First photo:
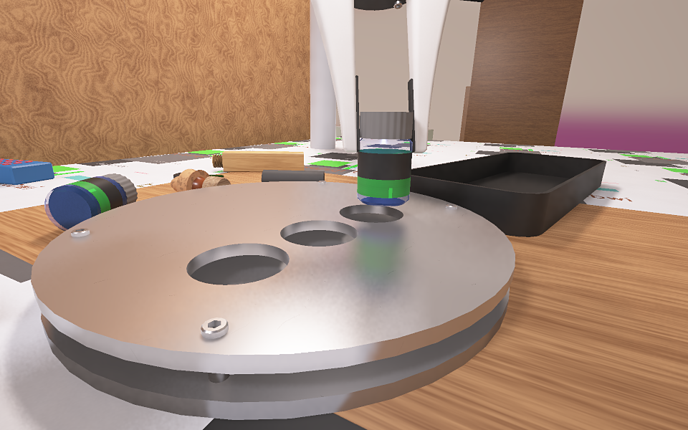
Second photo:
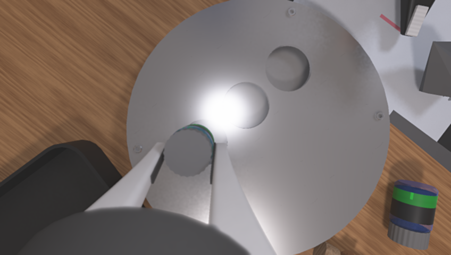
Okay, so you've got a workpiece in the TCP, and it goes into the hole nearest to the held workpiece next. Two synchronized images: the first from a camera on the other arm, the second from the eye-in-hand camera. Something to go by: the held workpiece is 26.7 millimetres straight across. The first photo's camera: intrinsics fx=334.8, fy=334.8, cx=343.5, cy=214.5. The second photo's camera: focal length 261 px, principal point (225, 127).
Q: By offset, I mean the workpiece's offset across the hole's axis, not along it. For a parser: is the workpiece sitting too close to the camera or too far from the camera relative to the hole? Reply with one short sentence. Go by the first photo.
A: It is too far from the camera.

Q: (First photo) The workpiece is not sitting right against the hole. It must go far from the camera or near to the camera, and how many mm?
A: Near to the camera, by 1.3 mm.

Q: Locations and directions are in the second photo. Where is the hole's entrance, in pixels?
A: (204, 142)

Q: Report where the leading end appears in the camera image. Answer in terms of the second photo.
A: (195, 142)

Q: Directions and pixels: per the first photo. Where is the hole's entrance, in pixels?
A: (371, 212)

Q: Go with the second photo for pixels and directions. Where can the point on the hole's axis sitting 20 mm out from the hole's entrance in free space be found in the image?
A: (202, 145)

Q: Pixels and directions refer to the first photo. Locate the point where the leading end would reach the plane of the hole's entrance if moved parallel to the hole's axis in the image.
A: (382, 212)

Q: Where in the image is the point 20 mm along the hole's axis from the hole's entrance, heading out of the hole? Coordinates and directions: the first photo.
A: (373, 174)

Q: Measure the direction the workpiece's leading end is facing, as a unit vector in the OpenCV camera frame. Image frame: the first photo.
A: [-0.01, 0.96, 0.28]

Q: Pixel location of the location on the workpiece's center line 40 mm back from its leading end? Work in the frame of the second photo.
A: (188, 152)

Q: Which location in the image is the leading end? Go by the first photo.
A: (382, 201)

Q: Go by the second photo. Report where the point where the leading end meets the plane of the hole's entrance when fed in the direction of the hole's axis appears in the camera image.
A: (196, 141)

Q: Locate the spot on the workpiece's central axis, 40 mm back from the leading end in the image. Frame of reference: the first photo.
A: (386, 120)

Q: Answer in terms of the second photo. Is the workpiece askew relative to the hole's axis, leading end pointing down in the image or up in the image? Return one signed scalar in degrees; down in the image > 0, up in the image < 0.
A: -0.6
